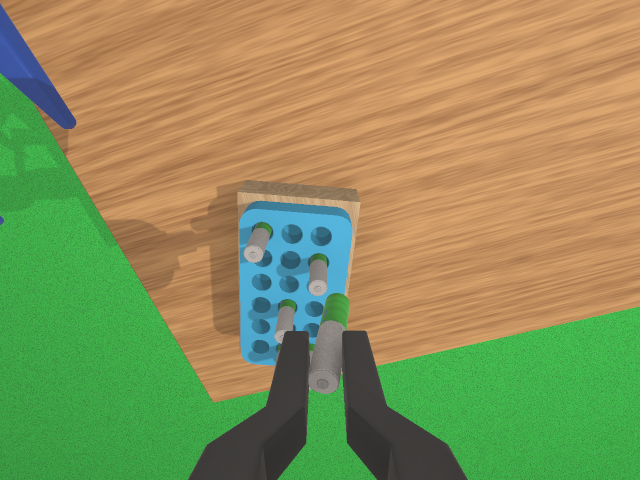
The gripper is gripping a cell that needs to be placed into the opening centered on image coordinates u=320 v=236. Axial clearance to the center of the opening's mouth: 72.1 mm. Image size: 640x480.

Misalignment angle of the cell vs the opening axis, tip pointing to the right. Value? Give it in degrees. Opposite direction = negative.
8

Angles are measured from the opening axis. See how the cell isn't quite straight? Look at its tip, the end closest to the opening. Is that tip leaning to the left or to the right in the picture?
Right

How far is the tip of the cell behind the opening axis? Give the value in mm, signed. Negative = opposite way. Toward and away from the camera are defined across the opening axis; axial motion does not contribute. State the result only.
-0.9

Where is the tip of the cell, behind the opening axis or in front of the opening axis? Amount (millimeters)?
0.9 mm in front

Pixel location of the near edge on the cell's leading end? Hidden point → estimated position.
(337, 292)

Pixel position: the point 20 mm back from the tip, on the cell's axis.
(332, 333)

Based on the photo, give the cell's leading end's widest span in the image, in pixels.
24

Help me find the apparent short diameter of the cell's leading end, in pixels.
19

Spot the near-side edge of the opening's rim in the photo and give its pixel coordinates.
(320, 227)

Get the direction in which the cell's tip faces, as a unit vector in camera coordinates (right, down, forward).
[0.15, -0.41, 0.90]

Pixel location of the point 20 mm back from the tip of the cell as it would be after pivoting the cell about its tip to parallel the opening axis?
(339, 333)

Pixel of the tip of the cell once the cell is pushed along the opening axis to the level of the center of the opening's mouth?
(333, 235)

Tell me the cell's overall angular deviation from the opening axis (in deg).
8
